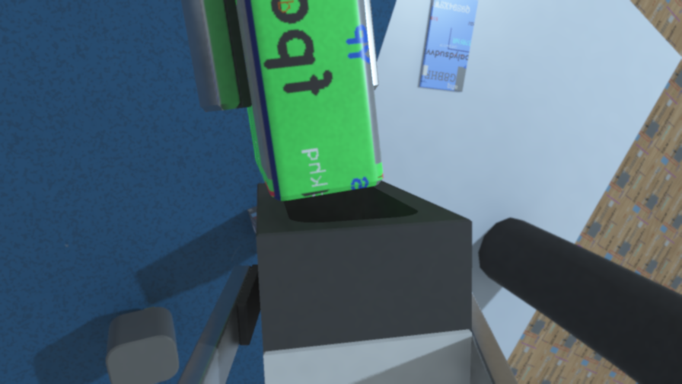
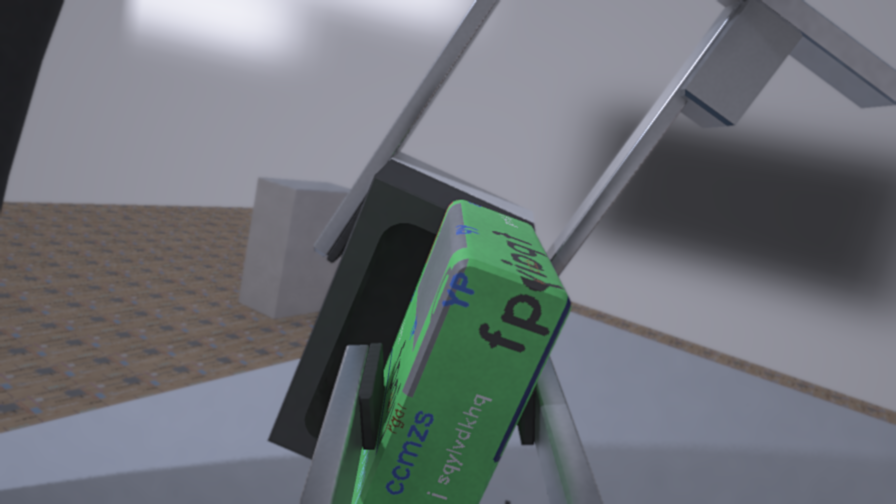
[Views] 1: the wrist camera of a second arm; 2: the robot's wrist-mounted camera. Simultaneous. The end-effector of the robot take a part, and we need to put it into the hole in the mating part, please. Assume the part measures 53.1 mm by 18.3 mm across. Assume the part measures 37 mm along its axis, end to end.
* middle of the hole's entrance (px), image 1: (334, 196)
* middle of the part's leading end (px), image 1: (306, 171)
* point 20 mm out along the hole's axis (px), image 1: (331, 112)
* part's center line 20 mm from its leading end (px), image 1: (292, 71)
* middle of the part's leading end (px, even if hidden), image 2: (447, 327)
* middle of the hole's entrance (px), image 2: (391, 352)
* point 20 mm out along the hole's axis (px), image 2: (373, 399)
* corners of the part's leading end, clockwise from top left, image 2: (454, 200), (533, 229), (441, 439), (369, 417)
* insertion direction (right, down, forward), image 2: [0.09, -0.31, 0.95]
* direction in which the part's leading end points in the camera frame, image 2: [-0.01, -0.31, 0.95]
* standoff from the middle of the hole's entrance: 7.9 mm
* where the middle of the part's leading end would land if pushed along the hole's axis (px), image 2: (451, 312)
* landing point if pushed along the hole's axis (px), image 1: (307, 208)

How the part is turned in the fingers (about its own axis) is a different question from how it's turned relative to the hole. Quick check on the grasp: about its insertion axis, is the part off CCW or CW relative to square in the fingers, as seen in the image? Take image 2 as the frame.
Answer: CW

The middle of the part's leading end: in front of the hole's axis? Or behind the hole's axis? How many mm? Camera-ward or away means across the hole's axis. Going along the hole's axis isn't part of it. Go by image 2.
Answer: 13.9 mm in front

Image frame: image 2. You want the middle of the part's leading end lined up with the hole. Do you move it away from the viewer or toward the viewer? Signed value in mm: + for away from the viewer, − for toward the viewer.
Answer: 13.9

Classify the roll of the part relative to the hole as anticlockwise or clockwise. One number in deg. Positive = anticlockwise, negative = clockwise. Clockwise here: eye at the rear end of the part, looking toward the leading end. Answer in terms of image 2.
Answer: 3

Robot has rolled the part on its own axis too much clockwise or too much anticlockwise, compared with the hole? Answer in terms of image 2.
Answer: anticlockwise

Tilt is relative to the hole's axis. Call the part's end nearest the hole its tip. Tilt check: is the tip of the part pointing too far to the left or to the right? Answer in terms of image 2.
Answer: left

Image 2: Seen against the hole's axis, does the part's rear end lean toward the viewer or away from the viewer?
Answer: toward

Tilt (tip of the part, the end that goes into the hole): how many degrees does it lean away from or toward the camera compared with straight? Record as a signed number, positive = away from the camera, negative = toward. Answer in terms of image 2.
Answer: 2°

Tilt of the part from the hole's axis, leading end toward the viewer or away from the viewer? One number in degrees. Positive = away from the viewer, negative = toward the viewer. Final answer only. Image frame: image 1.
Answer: 4

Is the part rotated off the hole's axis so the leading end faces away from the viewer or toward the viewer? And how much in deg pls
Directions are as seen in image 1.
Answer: 4° away

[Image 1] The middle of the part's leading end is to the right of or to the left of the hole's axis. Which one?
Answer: left

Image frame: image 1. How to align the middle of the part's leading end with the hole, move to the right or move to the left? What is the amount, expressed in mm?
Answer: 6.2 mm right

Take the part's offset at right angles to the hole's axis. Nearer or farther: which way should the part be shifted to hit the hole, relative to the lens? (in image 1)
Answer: Farther

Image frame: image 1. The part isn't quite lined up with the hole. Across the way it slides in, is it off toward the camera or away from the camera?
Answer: toward
